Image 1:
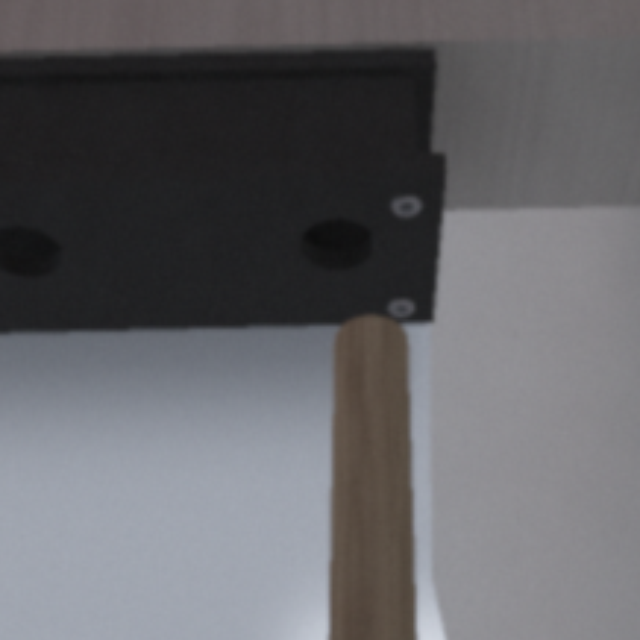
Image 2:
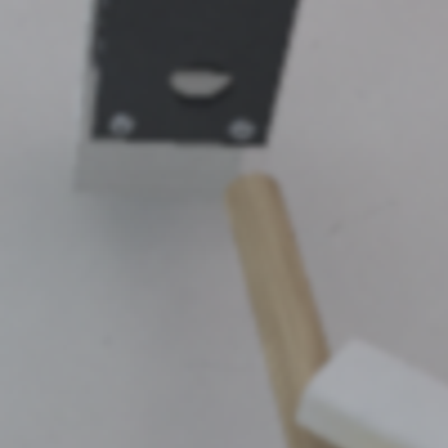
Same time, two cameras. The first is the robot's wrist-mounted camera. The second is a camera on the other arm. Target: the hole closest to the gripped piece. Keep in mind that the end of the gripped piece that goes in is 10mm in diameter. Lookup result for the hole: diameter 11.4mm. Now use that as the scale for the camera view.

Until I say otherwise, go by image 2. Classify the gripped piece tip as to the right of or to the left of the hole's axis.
right
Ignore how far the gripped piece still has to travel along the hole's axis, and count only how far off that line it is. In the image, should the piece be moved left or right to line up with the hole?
Left
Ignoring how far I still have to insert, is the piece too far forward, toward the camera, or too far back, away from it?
It's too far back.
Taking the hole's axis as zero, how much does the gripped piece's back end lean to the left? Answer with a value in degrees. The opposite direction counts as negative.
-6.4
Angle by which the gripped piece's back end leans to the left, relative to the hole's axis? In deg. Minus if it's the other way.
-6.4
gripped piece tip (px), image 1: (371, 342)
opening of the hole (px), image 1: (337, 245)
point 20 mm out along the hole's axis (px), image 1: (340, 353)
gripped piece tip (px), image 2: (251, 193)
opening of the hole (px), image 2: (201, 85)
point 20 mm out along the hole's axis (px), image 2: (207, 158)
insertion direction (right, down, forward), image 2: [0.12, -0.72, 0.68]
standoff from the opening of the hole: 2.42 cm
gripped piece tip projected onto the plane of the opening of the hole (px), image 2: (242, 103)
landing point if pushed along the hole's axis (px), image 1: (365, 206)
